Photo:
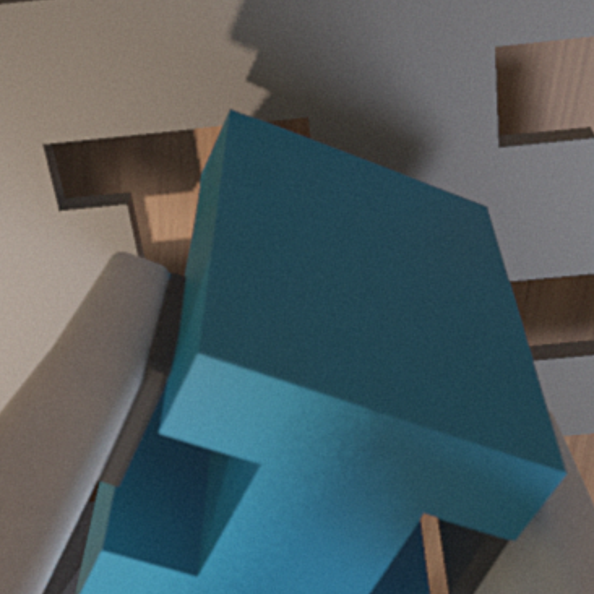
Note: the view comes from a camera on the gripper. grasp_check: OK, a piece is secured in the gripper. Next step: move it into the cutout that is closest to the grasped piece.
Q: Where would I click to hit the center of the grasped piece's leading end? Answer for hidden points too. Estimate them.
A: x=305, y=265
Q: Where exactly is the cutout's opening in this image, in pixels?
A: x=195, y=246
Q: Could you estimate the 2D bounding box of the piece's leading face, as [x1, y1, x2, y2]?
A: [144, 113, 473, 395]
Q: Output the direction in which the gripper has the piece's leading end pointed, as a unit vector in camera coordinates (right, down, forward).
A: [-0.02, -0.49, 0.87]
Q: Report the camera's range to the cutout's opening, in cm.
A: 14.5 cm
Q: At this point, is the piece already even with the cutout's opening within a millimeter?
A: no
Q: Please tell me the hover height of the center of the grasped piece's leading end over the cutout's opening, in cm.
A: 0.98
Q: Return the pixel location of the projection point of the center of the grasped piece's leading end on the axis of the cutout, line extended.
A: x=188, y=284
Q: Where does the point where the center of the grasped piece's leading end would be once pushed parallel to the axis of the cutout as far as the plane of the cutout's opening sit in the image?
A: x=306, y=228
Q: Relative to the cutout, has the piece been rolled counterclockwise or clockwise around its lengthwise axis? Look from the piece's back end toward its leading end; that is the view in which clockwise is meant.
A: clockwise
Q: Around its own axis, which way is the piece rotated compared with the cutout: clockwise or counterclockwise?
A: clockwise
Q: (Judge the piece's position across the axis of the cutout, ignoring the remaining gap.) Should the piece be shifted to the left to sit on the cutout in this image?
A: Yes
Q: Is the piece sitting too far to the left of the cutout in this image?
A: No
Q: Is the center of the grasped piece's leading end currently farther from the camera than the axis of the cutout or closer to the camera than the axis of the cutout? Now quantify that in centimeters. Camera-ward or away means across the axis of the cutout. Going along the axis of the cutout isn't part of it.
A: 0.46 cm closer
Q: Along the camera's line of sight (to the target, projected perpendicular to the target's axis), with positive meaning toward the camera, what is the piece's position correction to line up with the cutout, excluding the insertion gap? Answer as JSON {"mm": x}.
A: {"mm": -4.6}
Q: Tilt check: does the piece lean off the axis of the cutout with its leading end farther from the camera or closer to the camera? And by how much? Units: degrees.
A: 4° closer
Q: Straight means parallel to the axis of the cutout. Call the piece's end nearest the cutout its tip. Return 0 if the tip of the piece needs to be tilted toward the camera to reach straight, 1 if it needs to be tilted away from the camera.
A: 1
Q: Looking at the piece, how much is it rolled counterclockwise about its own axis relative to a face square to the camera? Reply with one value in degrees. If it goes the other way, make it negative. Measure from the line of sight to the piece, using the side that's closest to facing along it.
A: -24
